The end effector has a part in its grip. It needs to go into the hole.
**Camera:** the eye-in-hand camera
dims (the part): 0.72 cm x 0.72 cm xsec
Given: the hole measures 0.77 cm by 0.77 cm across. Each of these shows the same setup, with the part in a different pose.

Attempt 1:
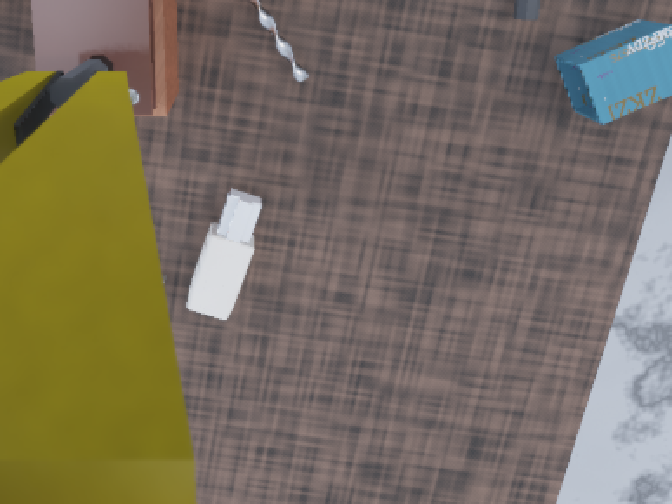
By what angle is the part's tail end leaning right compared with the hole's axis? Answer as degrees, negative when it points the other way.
0

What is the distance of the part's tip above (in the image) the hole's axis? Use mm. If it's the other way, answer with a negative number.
0.0

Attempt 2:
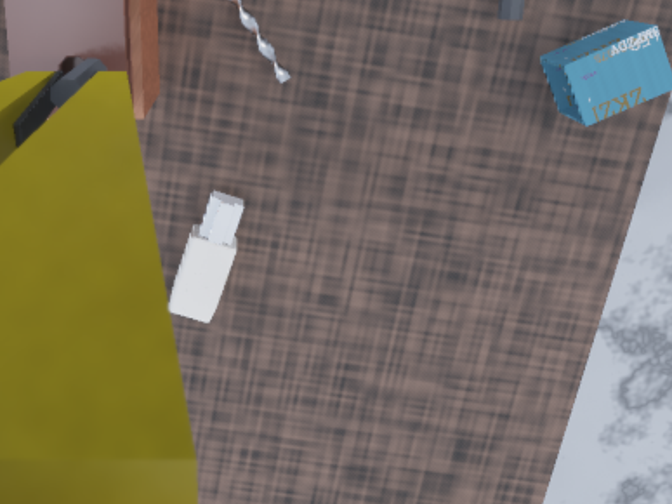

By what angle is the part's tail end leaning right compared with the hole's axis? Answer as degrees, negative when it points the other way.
+1

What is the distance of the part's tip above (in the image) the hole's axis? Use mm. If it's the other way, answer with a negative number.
+0.4

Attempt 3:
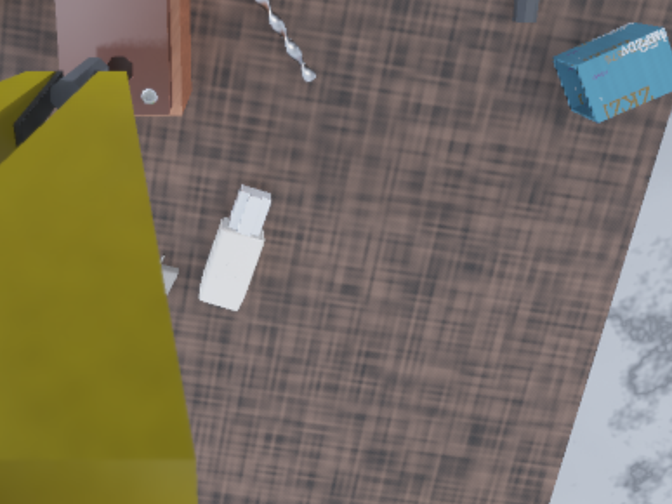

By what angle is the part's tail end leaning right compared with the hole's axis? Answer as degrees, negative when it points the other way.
0

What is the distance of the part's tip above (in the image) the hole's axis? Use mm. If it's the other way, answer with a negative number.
+2.4

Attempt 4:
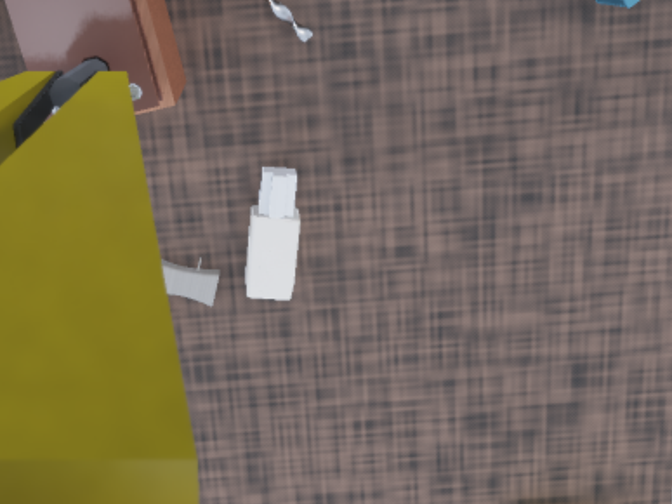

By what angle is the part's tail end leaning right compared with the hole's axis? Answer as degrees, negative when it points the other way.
0

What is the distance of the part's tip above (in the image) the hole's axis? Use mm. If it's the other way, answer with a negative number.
-0.2

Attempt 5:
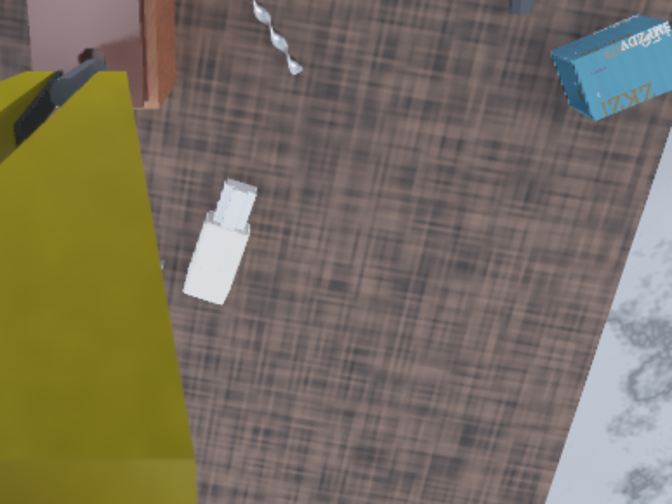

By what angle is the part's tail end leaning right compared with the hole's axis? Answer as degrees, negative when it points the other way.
+3

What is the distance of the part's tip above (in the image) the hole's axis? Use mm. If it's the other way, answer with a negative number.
-0.4

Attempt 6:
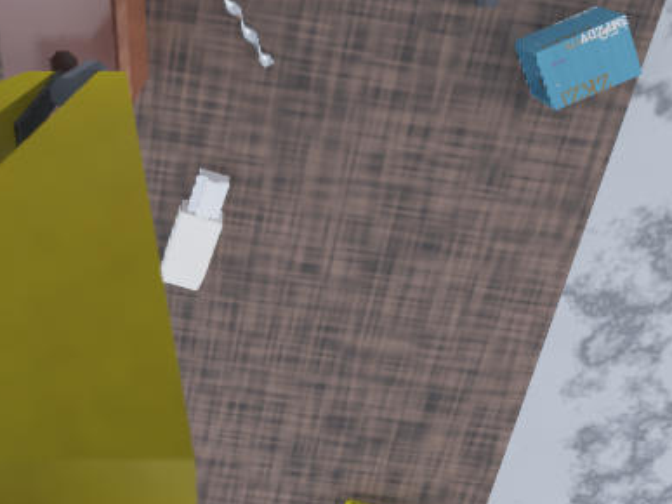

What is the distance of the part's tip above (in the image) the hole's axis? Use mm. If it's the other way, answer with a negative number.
+0.5

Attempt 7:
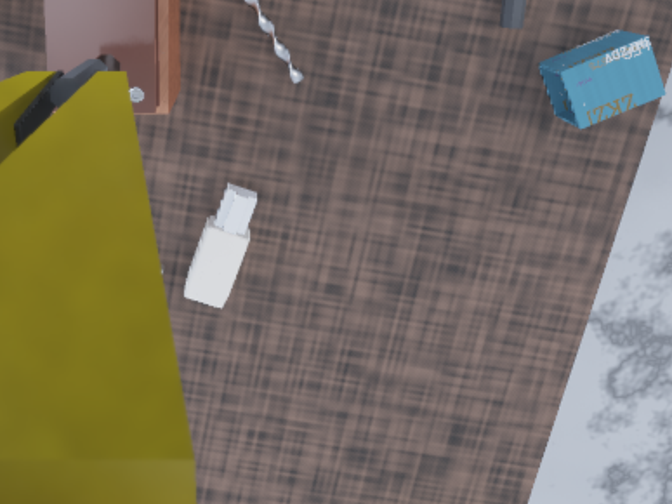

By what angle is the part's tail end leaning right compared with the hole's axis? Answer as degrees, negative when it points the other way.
0

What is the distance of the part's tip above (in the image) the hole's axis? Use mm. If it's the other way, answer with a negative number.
+1.7

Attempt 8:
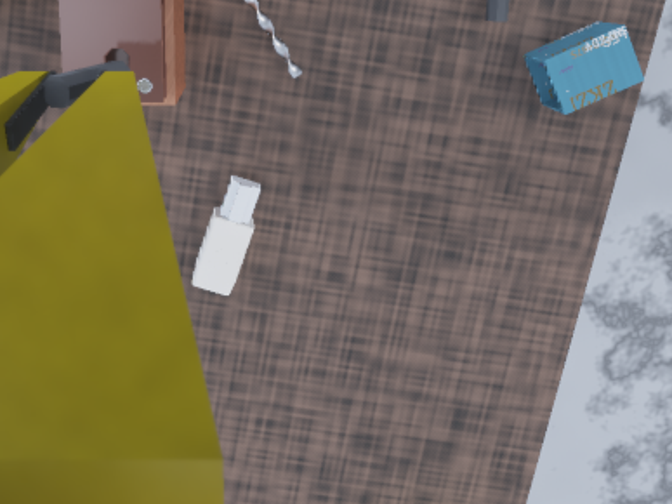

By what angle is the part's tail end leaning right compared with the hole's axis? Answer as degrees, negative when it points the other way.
-20

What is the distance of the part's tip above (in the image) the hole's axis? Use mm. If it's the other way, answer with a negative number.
+0.5
